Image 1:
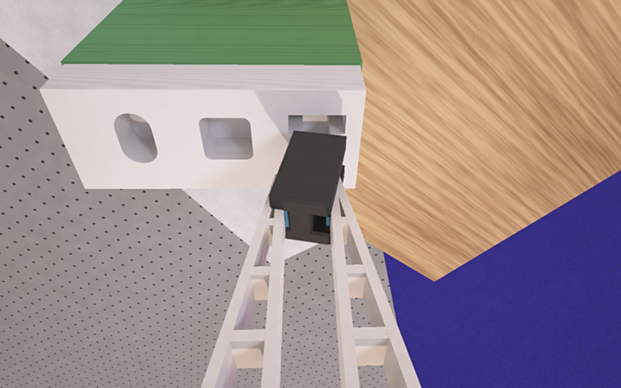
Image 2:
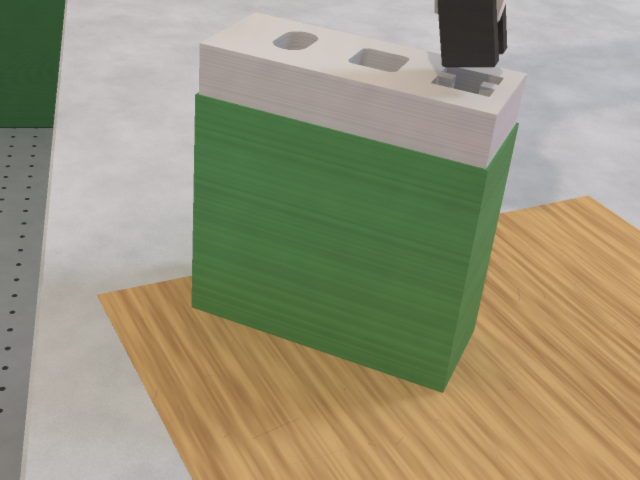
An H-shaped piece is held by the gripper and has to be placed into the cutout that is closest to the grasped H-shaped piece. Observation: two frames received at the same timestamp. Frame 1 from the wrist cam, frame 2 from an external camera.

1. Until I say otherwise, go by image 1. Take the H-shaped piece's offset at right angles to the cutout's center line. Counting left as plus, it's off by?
-1.2 mm

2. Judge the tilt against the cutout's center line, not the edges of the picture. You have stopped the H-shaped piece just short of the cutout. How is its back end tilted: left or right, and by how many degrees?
Left, 12.4°

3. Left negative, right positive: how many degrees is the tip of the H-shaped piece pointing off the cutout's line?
12.4°

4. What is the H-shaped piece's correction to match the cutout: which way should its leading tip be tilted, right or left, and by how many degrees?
Left, 12.4 degrees

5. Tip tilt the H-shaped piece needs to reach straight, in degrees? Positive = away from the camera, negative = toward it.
+2.2°
